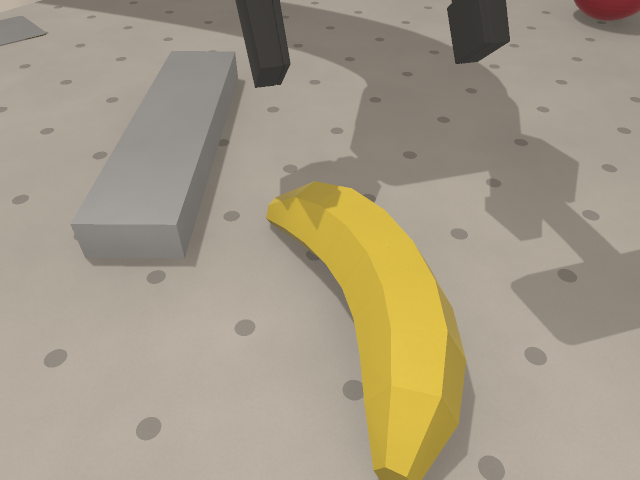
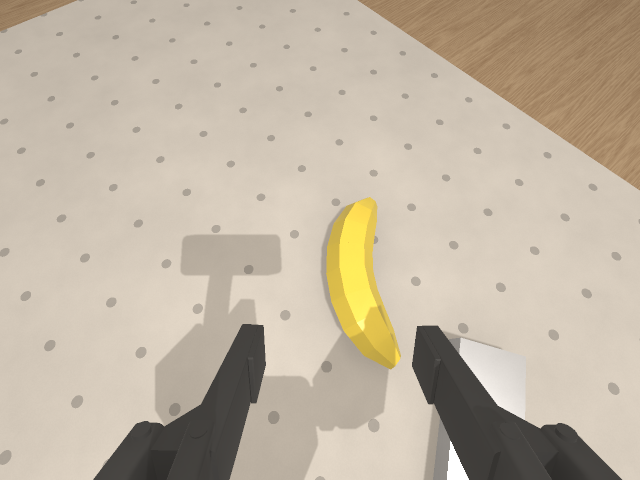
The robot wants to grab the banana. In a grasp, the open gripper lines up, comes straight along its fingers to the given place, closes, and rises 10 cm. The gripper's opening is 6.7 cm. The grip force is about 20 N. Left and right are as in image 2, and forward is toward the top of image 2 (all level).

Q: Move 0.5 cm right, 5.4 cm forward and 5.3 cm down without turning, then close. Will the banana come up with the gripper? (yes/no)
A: yes

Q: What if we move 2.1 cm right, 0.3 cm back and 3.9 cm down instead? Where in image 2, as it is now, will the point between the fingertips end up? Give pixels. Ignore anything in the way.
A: [370, 354]

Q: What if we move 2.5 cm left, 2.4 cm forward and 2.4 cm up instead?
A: [280, 279]

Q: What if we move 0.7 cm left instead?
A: [324, 345]

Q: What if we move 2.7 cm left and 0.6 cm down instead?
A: [281, 346]
